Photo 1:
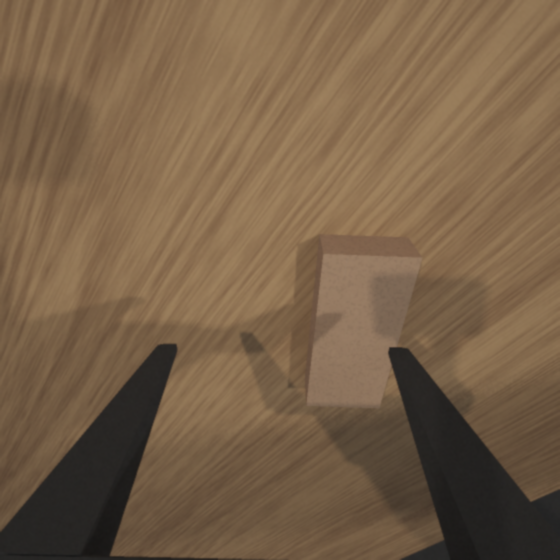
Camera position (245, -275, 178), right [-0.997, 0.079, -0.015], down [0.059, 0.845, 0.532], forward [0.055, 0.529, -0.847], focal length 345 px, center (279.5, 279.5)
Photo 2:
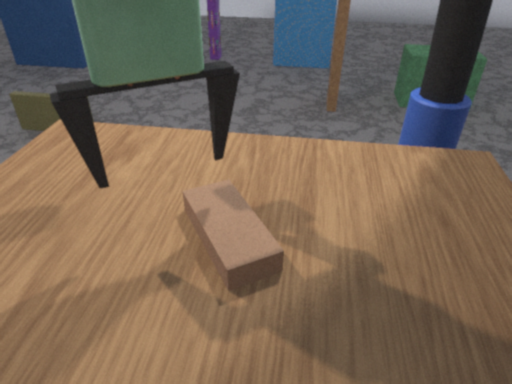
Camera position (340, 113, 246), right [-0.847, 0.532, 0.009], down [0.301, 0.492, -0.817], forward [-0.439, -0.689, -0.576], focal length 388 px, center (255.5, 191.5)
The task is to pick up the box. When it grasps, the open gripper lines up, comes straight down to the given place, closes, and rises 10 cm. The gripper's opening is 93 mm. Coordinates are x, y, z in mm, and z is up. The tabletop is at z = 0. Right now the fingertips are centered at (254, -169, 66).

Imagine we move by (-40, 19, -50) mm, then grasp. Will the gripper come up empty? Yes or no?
No

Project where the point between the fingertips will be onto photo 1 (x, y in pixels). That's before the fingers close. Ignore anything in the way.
(353, 309)
